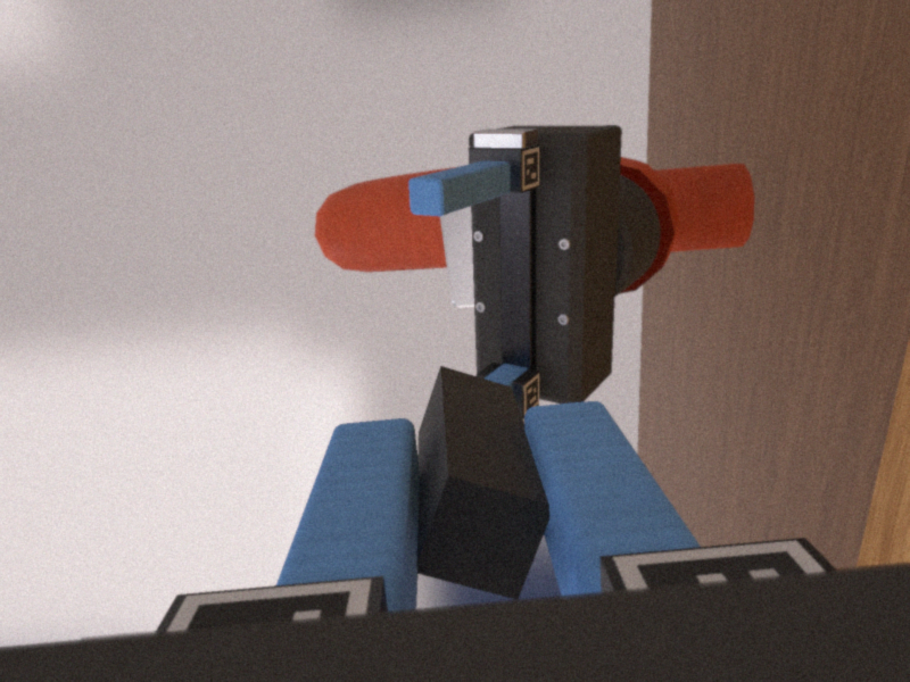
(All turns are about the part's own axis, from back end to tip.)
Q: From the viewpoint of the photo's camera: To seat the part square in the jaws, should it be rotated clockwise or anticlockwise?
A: Anticlockwise

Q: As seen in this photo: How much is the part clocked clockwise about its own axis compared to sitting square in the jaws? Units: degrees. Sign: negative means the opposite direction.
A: 23

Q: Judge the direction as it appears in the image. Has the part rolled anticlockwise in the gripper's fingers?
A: No

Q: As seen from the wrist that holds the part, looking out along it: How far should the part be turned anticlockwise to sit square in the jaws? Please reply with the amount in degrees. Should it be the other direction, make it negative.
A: 23
